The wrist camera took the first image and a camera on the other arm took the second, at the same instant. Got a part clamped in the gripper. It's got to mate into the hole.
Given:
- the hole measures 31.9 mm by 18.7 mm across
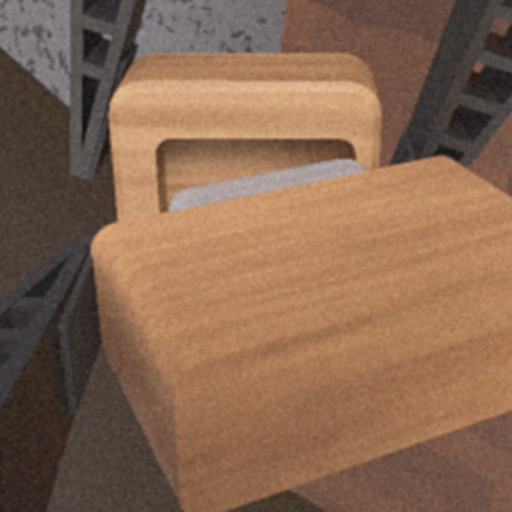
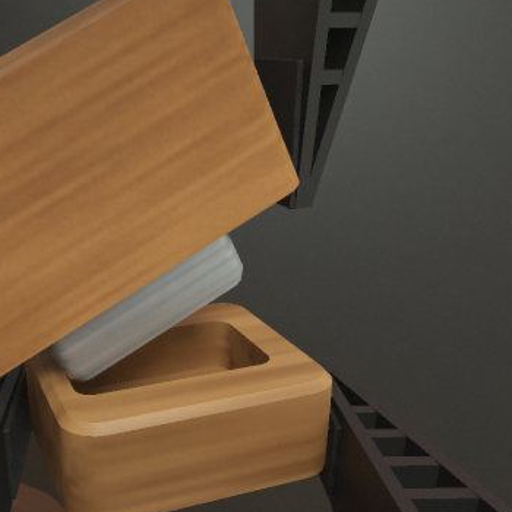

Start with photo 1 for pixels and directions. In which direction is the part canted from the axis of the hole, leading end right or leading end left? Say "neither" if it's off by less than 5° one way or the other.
Left
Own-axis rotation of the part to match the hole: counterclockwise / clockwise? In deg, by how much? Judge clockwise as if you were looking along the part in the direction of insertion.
0°
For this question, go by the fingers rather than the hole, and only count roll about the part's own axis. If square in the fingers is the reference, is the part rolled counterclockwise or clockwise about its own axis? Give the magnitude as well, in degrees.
Clockwise, 1°
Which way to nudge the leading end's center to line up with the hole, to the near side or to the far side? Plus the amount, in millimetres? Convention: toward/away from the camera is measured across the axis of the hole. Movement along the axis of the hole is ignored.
Near side, 2.3 mm
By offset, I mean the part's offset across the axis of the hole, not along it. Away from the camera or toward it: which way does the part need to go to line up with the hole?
toward
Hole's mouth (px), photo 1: [256, 191]
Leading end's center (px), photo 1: [264, 224]
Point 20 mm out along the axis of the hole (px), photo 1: [250, 253]
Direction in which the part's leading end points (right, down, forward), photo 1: [-0.44, -0.35, 0.82]
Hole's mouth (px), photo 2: [159, 354]
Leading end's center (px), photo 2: [144, 311]
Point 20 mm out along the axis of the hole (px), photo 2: [158, 234]
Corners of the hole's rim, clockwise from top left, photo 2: [50, 346], [224, 319], [276, 361], [78, 397]
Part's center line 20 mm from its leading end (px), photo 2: [86, 206]
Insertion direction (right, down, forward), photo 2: [0.02, 0.93, 0.37]
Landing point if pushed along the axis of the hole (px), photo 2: [145, 349]
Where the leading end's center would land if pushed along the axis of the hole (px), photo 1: [266, 205]
